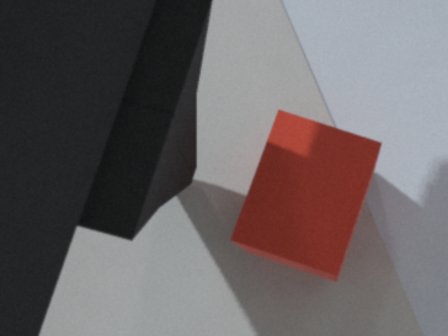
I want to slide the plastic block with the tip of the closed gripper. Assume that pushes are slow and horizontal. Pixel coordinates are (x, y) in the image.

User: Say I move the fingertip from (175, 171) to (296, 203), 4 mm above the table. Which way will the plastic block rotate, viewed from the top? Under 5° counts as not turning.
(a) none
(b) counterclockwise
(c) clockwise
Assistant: a
